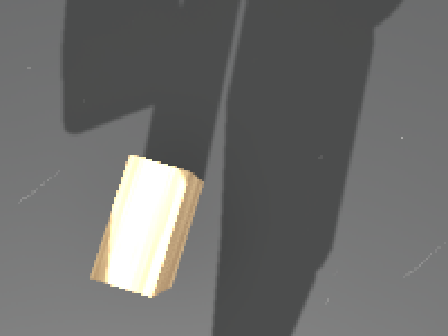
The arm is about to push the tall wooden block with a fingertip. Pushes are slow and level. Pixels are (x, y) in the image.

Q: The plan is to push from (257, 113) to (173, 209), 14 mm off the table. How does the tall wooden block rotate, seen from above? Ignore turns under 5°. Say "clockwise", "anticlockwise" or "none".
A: none
